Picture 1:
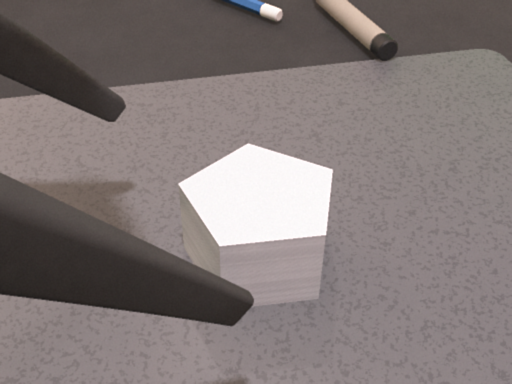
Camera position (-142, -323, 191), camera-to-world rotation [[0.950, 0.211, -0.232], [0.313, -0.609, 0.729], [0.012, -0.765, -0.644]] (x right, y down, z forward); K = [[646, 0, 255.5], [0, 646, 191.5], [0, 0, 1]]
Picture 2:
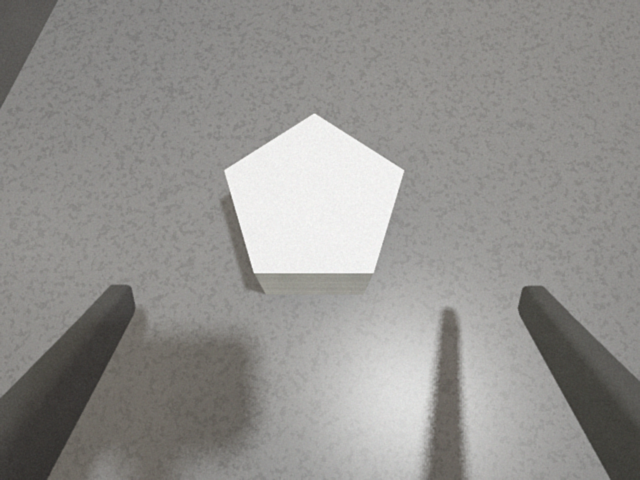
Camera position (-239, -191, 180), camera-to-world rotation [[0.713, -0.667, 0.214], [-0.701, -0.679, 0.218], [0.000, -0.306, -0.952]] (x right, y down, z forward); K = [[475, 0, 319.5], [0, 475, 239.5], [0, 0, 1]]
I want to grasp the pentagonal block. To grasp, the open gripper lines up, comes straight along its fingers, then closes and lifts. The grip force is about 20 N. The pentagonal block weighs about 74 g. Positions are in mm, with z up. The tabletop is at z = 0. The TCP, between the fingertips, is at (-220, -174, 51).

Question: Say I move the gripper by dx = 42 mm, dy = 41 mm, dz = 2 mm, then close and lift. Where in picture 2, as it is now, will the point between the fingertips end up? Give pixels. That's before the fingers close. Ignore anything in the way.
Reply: (329, 109)

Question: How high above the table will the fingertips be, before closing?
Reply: 53 mm

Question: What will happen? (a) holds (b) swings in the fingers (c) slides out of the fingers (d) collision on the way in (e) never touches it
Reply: e

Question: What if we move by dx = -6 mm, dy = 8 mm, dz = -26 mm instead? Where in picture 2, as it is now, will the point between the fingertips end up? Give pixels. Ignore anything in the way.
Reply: (296, 309)

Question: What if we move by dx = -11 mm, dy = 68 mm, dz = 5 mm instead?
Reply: (136, 154)

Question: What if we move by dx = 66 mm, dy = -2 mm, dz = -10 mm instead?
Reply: (474, 165)

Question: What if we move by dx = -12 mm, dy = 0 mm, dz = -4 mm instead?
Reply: (295, 331)

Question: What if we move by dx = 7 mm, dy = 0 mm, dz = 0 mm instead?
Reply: (344, 280)

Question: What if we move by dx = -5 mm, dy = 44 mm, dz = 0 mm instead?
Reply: (210, 204)
